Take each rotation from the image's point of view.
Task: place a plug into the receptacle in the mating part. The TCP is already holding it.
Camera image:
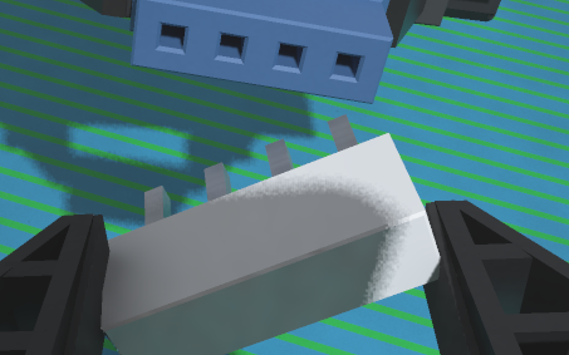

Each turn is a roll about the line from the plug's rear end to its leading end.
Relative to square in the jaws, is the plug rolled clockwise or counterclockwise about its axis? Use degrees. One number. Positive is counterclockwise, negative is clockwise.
+19
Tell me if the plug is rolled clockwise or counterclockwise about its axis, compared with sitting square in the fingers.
counterclockwise
